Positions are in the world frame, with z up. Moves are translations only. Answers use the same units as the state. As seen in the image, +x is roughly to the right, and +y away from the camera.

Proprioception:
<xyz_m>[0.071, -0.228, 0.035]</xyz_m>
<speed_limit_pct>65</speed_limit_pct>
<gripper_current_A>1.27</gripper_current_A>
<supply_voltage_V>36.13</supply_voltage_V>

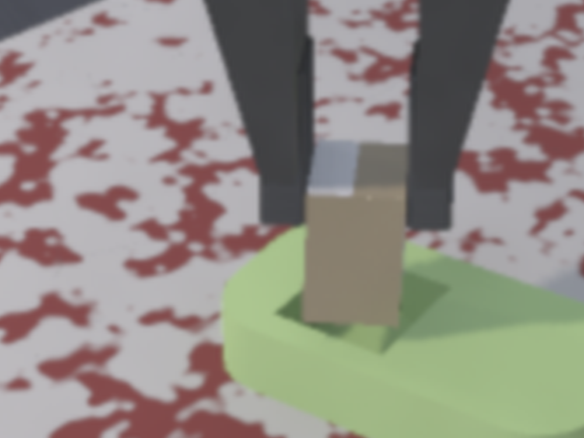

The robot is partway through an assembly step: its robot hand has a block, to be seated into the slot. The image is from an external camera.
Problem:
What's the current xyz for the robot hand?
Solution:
[0.071, -0.228, 0.035]
